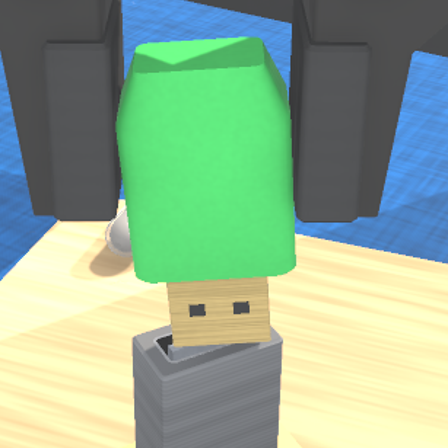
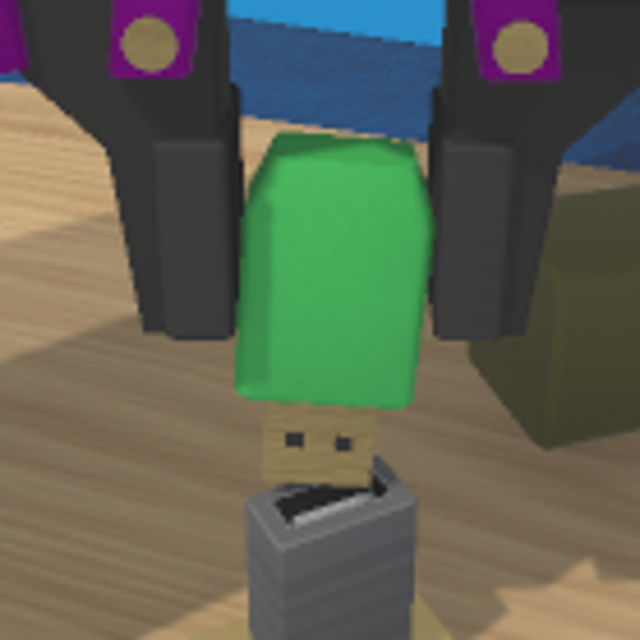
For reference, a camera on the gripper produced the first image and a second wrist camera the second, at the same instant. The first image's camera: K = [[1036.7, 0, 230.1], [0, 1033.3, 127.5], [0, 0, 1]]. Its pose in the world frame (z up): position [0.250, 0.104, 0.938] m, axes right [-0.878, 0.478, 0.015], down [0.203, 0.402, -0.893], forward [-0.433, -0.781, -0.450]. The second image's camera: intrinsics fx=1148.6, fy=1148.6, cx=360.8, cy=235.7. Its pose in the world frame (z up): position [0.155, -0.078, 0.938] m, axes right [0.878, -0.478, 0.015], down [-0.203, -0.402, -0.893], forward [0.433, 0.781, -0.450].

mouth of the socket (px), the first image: (207, 336)
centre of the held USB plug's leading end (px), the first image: (222, 333)
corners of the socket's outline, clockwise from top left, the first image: (155, 339), (240, 312), (259, 333), (171, 362)
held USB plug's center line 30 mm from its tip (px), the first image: (204, 122)
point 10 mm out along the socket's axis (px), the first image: (207, 270)
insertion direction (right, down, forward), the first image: [-0.02, 0.89, 0.45]
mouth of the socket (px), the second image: (331, 497)
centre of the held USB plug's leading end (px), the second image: (315, 472)
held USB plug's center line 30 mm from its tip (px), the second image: (337, 226)
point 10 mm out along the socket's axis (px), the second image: (331, 422)
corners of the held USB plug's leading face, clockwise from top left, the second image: (262, 457), (368, 464), (369, 488), (259, 481)
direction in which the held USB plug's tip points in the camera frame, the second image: [-0.09, 0.91, 0.41]
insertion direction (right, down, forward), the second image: [-0.02, 0.89, 0.45]
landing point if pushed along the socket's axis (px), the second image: (315, 486)
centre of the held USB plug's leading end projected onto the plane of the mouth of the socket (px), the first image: (221, 345)

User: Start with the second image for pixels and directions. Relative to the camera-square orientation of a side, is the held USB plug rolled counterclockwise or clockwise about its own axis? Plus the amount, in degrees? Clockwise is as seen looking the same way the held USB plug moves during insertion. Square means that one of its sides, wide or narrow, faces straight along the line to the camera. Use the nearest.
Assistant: counterclockwise, 2°

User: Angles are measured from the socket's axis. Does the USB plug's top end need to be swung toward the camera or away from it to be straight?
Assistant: The top end needs to be swung toward the camera.

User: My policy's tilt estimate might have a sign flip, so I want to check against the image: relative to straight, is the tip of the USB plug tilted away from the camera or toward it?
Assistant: The tip is tilted toward the camera.

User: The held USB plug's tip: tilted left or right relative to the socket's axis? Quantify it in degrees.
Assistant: left, 4°

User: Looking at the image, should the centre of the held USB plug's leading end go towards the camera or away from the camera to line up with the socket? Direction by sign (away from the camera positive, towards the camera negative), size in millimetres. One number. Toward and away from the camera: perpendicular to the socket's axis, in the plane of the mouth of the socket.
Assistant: -2

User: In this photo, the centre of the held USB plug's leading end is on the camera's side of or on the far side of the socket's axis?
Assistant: far side

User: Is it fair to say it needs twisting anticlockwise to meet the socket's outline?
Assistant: Yes

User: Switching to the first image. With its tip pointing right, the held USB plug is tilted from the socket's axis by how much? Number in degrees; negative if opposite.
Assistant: 4

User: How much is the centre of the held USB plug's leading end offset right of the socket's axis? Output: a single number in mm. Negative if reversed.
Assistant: 2

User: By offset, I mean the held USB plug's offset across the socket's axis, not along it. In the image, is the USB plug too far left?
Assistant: No
